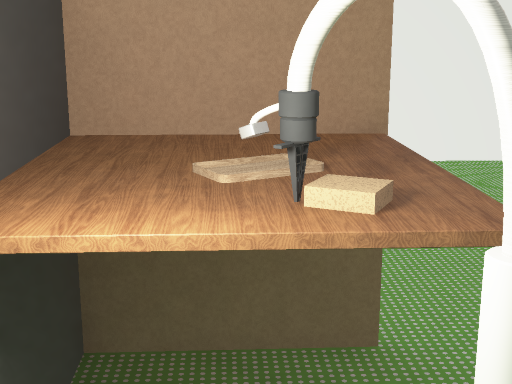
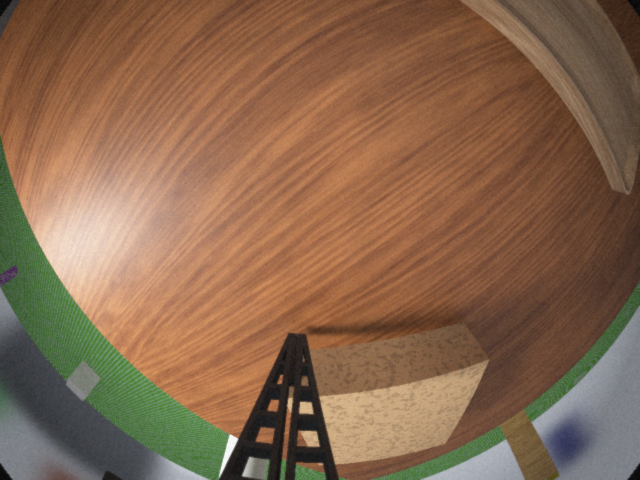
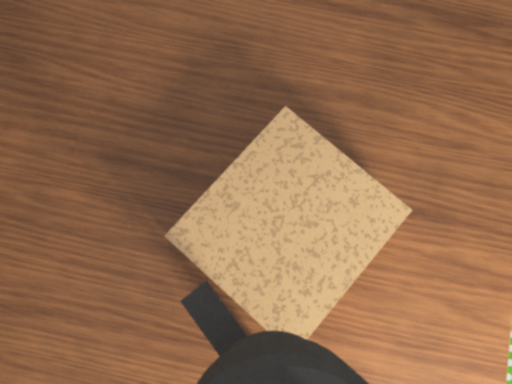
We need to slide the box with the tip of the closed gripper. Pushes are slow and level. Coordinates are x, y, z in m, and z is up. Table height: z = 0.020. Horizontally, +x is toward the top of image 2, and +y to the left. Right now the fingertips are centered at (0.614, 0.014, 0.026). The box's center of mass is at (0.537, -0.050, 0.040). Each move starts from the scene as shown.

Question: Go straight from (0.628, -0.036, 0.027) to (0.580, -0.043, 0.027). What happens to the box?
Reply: It slides along with almost no turn.

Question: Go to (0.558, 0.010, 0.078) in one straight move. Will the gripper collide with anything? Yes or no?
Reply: Yes

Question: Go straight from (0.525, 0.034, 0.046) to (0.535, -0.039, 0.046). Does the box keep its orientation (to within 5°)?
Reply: Yes.

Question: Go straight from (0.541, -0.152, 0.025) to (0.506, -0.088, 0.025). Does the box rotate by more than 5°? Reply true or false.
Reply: true

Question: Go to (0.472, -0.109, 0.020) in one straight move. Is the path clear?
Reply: No

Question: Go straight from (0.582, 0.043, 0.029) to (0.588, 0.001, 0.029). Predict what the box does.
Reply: It slides, and turns clockwise by about 15° (seen from above).
